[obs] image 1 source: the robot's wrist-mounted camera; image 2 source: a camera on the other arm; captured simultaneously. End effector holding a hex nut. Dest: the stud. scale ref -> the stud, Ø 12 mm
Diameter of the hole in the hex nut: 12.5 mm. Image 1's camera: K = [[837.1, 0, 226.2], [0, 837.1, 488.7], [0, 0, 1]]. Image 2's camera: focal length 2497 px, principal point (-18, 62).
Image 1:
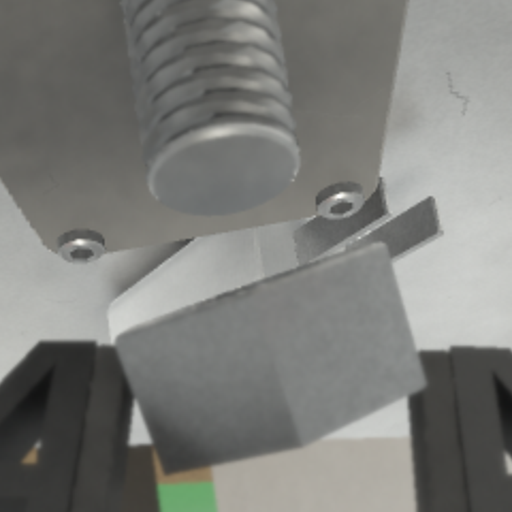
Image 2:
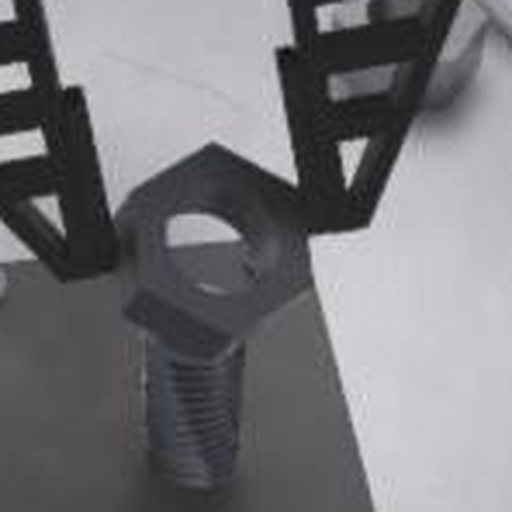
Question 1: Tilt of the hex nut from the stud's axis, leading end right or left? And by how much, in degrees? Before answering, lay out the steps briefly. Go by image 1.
Leading end at (244, 288)
10 mm back along its center line: (286, 416)
If it were straight, that would be at (264, 419)
The difference has a component of 23.0 px right
At about 13.64 px/mm, that's 23.0 / 13.64 = 1.7 mm
Its tail end leans asin(1.7 / 10) = 10° that way, so its leading end points left
=> 10° left
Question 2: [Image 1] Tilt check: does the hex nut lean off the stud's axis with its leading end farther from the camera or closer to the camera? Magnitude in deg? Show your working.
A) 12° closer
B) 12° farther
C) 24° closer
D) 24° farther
If it were straight, the hex nut would be seen about 67° from end-on
It's seen about 91° from end-on
Its tail end leans 91 - 67 = 24° farther from the camera, so its leading end points closer to the camera
=> C
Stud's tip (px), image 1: (224, 178)
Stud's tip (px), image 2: (195, 320)
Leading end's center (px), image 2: (198, 266)
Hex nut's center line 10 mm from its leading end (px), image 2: (222, 238)
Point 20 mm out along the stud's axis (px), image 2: (200, 199)
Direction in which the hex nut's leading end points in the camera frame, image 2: [-0.18, 0.38, 0.91]
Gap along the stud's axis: 8.9 mm
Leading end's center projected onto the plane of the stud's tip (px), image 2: (196, 319)
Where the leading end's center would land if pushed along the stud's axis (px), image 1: (226, 177)
